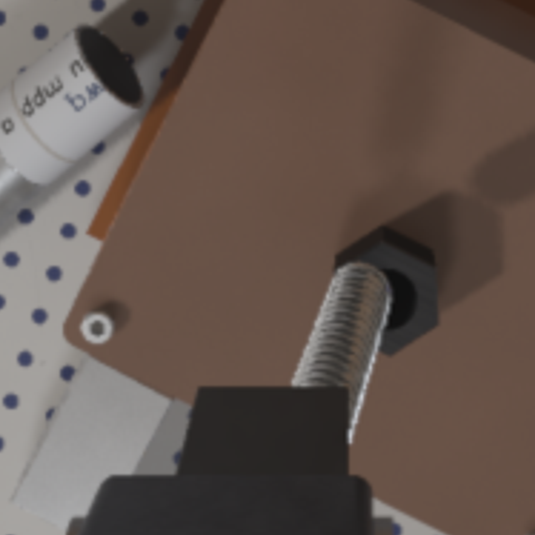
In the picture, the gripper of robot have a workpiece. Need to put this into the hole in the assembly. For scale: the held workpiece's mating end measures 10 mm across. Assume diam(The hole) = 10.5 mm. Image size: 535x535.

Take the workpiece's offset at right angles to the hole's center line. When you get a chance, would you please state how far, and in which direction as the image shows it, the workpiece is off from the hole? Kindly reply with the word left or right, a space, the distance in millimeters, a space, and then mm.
left 4.0 mm
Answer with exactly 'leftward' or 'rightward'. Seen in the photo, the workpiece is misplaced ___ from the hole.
leftward
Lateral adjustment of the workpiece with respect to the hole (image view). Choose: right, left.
Right
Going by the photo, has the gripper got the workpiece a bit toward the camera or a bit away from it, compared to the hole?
A bit toward the camera, 5.0 mm.
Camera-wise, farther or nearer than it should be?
Nearer
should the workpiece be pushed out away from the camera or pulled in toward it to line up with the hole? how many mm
pushed out away from the camera, 5.0 mm
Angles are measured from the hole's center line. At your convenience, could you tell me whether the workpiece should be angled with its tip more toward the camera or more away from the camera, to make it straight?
Away
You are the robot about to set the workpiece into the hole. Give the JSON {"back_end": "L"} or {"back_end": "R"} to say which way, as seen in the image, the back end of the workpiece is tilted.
{"back_end": "L"}
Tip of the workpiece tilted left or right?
Right
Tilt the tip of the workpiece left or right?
Left
